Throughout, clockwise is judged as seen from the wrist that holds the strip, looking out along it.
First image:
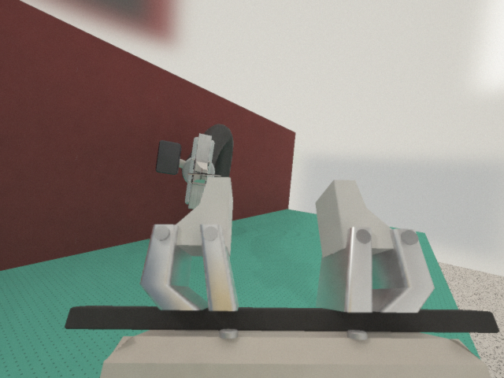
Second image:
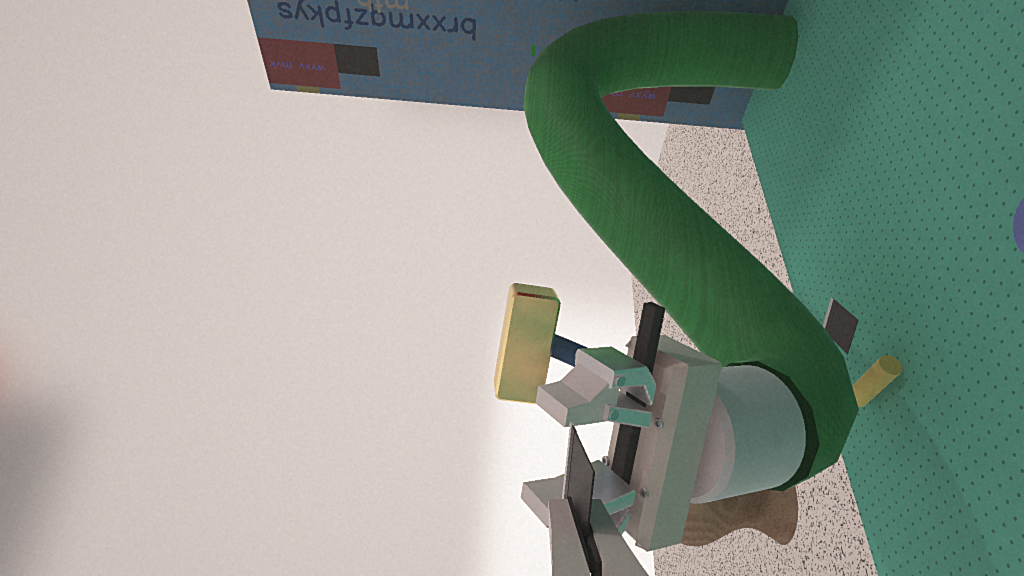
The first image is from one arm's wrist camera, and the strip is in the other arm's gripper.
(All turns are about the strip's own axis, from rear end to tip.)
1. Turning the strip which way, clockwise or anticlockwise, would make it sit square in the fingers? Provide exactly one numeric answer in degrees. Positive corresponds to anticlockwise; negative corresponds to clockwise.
6

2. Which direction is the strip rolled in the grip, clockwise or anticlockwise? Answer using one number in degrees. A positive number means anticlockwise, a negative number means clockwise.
-6
